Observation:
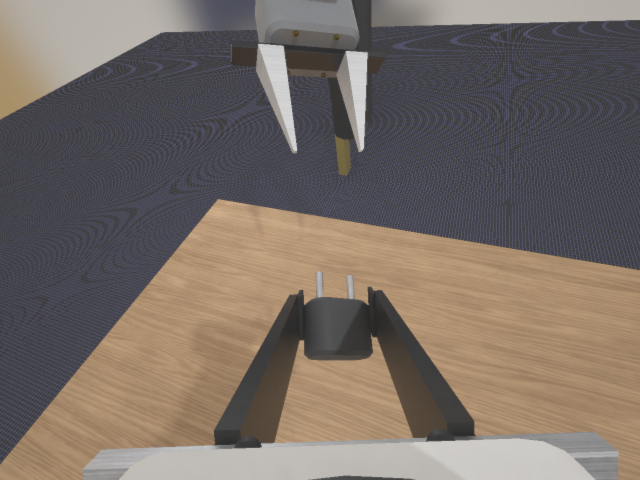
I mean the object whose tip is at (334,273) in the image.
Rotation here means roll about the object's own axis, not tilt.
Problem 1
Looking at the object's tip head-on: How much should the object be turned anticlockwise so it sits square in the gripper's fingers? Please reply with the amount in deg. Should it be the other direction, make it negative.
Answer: -24
